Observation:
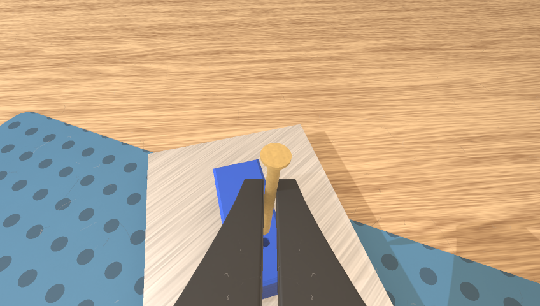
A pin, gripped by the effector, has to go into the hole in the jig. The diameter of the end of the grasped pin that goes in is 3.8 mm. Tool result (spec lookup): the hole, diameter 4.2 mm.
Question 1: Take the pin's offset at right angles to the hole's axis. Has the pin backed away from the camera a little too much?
Yes
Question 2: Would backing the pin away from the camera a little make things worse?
Yes
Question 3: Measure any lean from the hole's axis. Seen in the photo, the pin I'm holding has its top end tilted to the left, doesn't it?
No
